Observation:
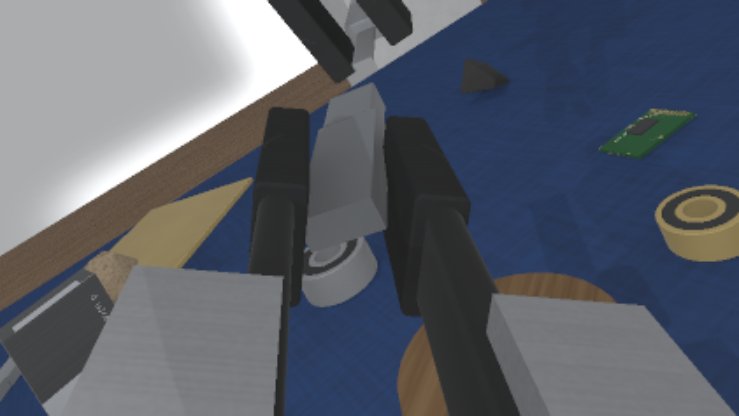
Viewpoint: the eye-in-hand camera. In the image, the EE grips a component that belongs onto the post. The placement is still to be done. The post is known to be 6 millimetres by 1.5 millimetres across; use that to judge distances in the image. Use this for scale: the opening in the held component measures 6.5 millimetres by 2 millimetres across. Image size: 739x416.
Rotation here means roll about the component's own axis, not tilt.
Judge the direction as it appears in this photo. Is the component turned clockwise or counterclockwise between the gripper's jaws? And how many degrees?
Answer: counterclockwise, 31°
